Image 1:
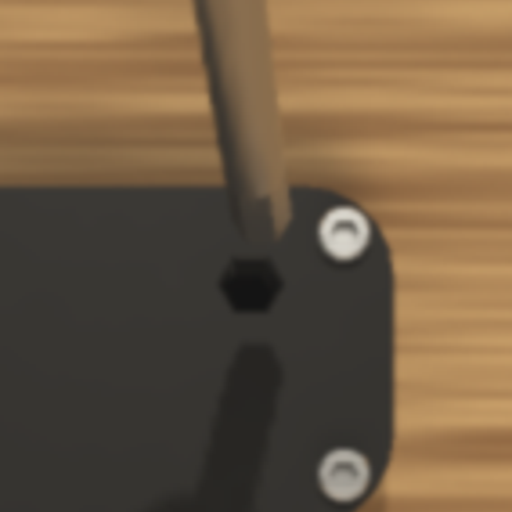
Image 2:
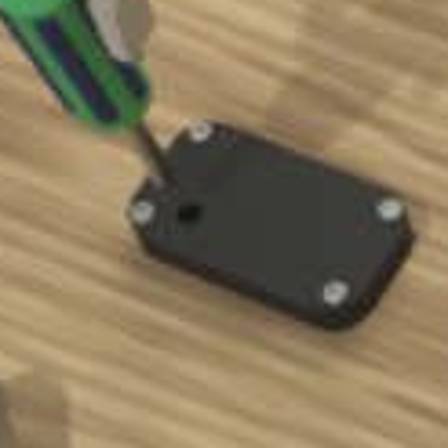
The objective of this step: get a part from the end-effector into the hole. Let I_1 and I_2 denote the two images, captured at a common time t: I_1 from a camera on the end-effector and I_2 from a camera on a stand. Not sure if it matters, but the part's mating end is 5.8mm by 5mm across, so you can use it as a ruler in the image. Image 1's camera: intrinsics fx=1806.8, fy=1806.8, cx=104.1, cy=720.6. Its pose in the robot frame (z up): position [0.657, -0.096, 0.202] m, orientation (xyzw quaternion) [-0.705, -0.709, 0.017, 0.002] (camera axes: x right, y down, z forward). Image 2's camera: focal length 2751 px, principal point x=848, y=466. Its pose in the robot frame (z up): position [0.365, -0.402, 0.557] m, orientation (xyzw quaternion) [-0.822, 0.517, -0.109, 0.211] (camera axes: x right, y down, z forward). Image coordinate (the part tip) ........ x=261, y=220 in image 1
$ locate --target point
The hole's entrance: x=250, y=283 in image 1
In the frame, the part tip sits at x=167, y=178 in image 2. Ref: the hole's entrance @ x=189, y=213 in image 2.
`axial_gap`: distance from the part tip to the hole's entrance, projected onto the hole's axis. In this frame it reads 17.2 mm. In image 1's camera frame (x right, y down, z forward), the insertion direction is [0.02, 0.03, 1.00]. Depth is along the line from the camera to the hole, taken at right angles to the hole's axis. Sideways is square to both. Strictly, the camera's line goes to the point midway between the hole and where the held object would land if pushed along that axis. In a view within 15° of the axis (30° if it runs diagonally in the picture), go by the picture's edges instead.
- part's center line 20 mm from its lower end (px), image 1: x=245, y=112
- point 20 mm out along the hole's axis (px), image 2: x=167, y=167
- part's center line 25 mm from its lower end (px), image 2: x=141, y=138
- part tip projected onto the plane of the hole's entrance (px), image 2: x=186, y=218
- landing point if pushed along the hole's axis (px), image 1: x=251, y=269
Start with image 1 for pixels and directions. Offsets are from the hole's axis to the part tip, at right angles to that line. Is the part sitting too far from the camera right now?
Yes
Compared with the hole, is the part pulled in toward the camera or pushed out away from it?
Pushed out
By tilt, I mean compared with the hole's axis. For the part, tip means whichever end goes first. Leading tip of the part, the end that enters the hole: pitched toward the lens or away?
Toward the lens
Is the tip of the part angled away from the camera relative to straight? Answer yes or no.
no
